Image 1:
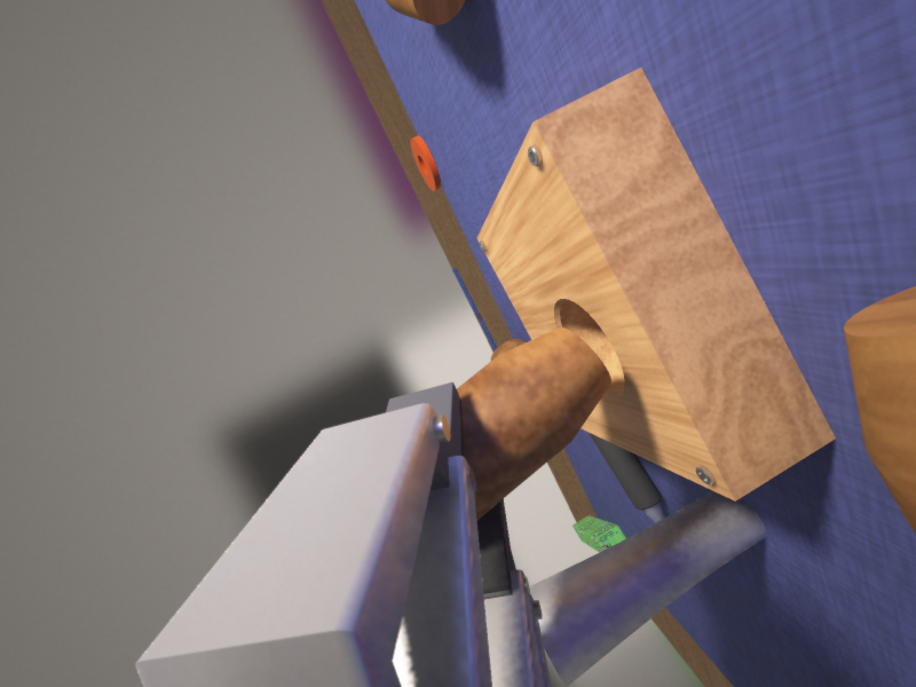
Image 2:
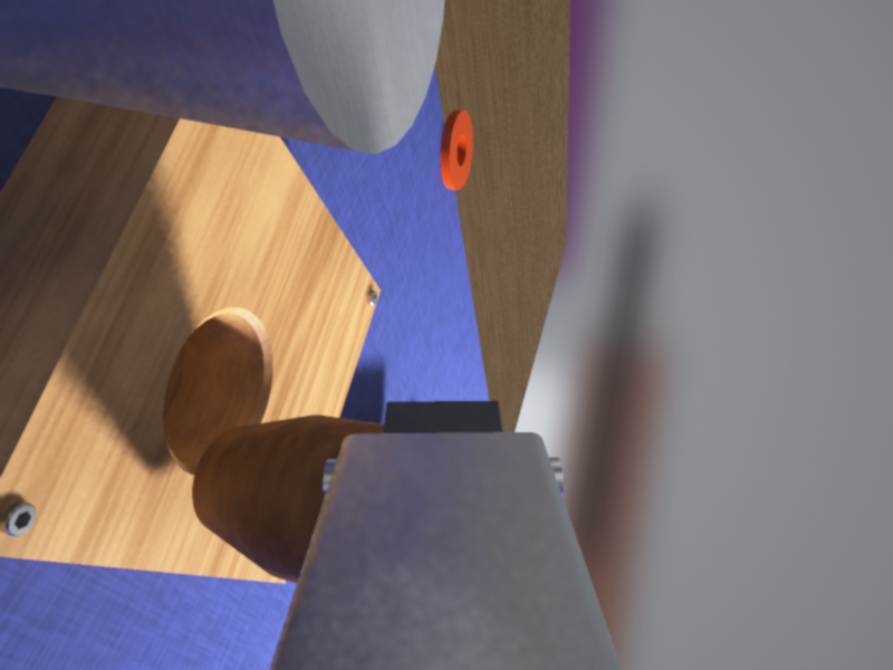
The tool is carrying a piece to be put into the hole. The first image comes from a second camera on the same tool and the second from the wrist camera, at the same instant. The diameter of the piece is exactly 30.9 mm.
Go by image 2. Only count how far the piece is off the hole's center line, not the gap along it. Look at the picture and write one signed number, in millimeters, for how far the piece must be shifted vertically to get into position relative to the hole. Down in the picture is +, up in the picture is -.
-17.0 mm

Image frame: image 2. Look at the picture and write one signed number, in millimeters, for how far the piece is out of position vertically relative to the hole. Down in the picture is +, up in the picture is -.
+17.0 mm

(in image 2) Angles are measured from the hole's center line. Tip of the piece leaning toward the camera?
No

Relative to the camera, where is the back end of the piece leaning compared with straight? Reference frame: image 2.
Toward the camera

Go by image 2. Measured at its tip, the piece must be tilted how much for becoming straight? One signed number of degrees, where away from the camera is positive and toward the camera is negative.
-9.7°

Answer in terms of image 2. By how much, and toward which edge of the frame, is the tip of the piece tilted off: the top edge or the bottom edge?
2.3° toward the bottom edge

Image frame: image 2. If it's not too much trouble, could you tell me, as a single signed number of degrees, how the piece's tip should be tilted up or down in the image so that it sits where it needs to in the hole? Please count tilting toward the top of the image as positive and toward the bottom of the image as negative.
+2.3°

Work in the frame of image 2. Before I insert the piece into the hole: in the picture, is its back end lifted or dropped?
Lifted
